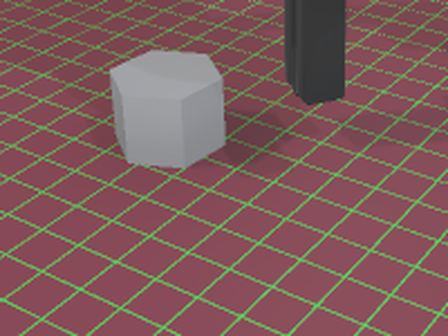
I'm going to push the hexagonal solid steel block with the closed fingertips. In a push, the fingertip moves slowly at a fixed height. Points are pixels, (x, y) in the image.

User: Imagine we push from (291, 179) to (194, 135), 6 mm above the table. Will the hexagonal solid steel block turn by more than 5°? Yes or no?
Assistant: No
